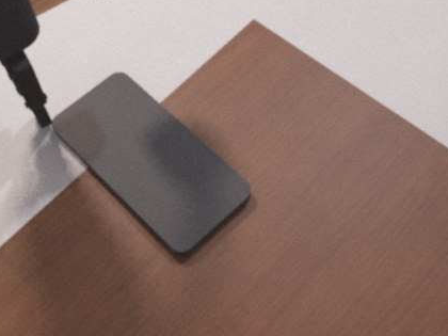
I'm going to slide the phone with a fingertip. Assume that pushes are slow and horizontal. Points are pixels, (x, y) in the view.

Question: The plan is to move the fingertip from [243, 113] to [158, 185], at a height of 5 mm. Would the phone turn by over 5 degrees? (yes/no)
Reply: yes
